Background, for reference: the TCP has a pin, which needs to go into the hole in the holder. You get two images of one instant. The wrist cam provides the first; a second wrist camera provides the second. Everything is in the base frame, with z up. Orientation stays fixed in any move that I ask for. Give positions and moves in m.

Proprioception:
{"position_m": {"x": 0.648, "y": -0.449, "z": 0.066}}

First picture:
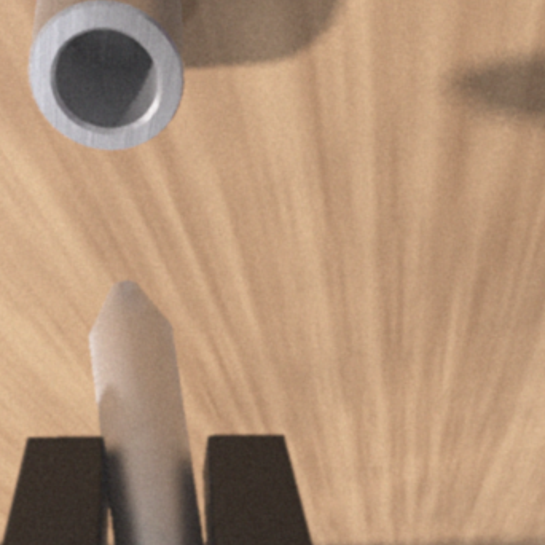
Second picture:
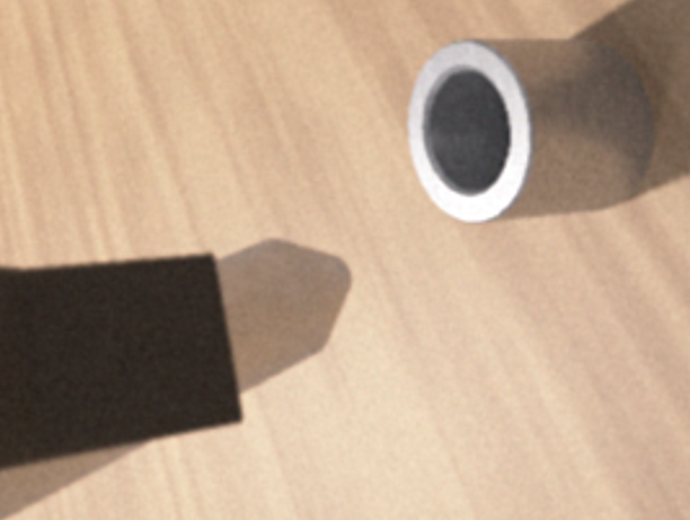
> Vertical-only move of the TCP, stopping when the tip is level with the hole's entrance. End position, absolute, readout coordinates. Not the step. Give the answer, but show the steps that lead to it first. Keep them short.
Now at {"x": 0.648, "y": -0.449, "z": 0.066}
Move by {"x": 0.000, "y": 0.000, "z": -0.023}
x: 0.648 + 0.000 = 0.648
y: -0.449 + 0.000 = -0.449
z: 0.066 - 0.023 = 0.043
=> {"x": 0.648, "y": -0.449, "z": 0.043}
